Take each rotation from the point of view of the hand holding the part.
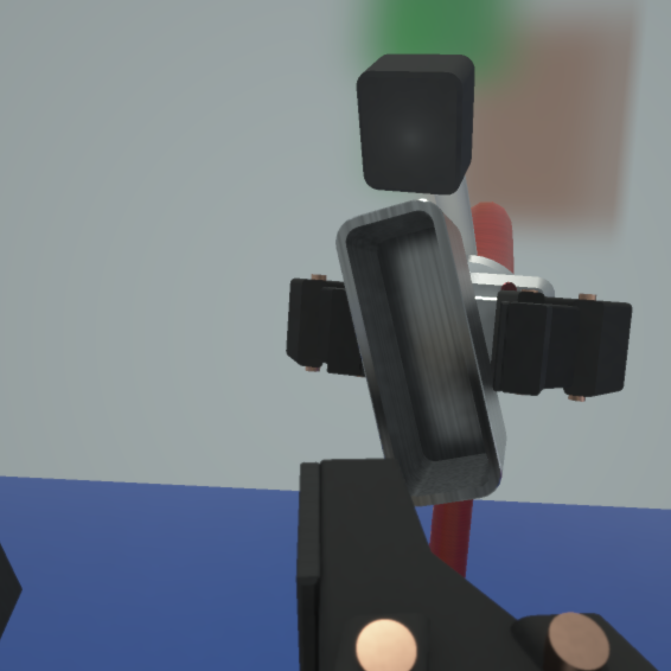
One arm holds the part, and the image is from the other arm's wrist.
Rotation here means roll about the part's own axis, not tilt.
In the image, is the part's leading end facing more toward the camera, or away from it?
toward
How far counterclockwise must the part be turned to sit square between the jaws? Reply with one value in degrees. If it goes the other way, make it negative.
18
